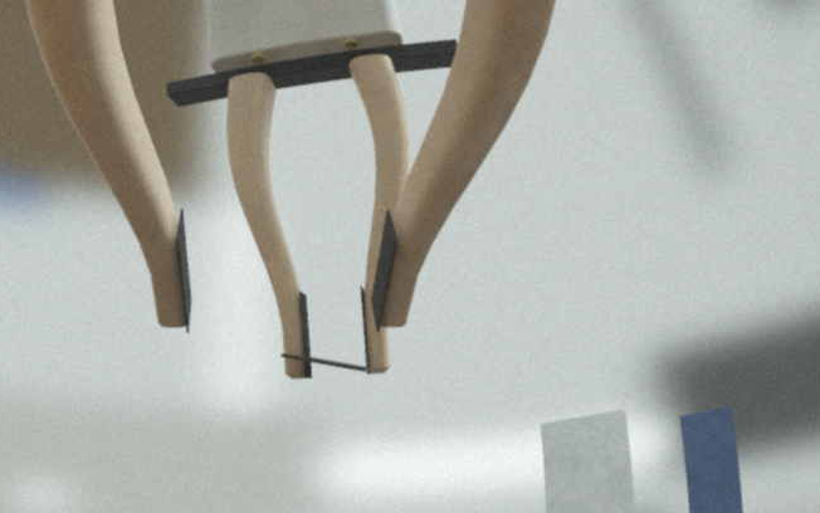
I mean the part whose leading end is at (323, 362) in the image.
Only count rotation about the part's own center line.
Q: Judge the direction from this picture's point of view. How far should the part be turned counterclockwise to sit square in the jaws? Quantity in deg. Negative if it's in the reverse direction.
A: 14
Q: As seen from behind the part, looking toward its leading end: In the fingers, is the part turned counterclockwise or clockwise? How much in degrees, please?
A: 14 degrees counterclockwise
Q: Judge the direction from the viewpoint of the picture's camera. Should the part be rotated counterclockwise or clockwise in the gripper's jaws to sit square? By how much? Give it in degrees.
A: 14 degrees counterclockwise
